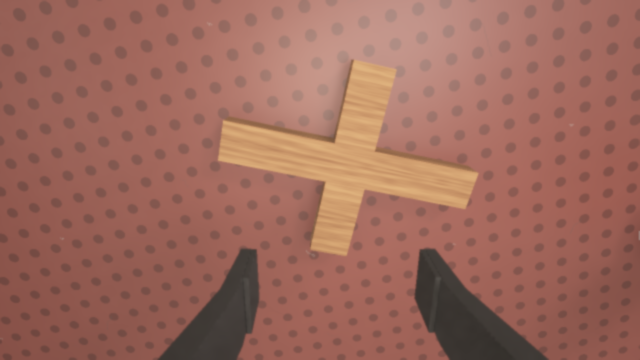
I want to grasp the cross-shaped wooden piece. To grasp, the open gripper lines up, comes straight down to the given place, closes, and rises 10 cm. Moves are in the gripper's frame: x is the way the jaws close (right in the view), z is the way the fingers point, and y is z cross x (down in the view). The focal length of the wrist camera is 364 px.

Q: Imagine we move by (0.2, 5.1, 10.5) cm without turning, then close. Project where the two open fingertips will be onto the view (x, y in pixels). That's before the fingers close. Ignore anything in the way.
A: (285, 252) and (373, 252)

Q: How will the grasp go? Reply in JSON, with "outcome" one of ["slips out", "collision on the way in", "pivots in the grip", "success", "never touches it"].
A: {"outcome": "success"}
